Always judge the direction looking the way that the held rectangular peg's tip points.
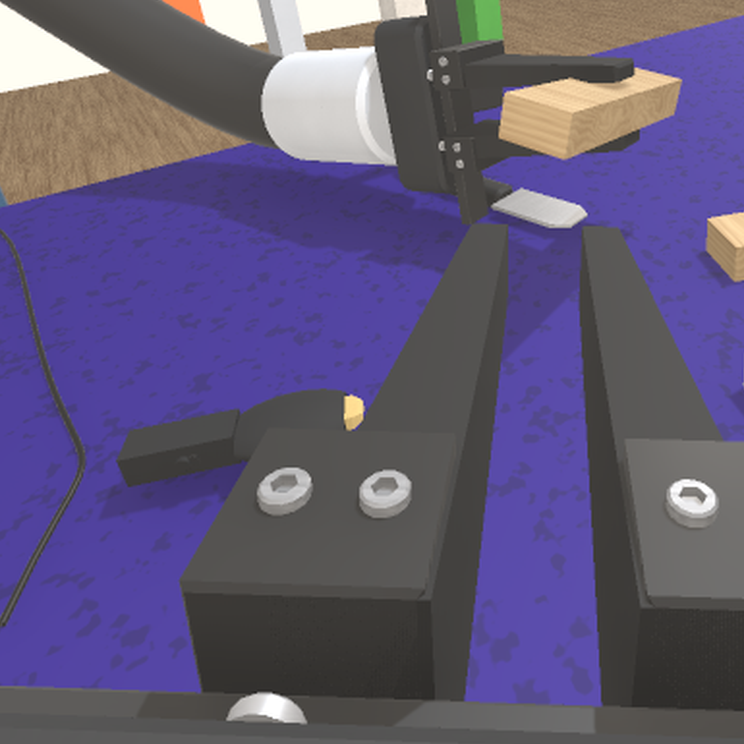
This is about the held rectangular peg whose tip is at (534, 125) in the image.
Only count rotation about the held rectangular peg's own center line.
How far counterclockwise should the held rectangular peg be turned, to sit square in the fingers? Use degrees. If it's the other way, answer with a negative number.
-15
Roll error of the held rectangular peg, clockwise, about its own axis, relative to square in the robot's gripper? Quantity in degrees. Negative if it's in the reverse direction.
-15
